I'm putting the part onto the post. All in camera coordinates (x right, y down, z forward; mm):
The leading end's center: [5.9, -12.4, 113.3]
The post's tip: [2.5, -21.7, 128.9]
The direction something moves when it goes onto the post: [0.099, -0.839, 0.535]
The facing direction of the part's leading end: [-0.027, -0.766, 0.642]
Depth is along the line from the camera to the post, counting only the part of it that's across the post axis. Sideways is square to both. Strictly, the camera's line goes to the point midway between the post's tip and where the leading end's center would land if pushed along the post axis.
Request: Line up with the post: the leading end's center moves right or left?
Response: left
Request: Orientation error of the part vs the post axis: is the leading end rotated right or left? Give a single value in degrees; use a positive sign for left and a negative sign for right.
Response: 7
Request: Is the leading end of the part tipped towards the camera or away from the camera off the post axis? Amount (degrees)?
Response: 8° away
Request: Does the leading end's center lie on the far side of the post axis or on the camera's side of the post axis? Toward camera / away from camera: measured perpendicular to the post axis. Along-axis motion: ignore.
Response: camera's side
